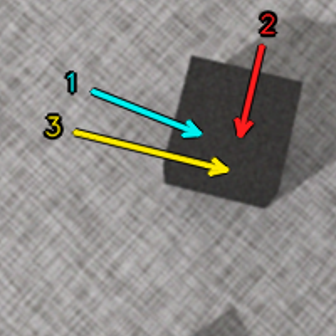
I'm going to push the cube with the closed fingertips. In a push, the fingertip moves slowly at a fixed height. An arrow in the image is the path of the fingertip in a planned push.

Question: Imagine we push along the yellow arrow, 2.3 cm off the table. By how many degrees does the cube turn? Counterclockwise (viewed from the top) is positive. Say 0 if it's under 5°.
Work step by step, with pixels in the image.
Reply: The push goes from (75, 132) to (225, 169).
In the image, it goes mostly right.
The center of mass is at (229, 135).
The push's line passes below the center of mass.
Pushing right, below the center of mass, turns it counterclockwise.
Answer: 43
